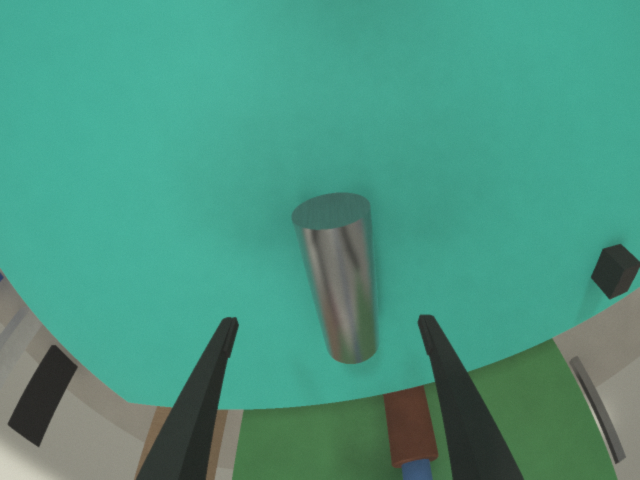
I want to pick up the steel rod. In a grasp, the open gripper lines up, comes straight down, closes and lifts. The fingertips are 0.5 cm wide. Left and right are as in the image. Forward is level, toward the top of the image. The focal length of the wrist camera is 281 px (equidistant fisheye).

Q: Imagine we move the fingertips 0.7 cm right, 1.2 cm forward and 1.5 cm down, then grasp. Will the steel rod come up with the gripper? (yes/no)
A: no

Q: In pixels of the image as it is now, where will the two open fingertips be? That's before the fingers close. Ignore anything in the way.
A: (256, 278) and (430, 274)

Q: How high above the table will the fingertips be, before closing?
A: 3.1 cm
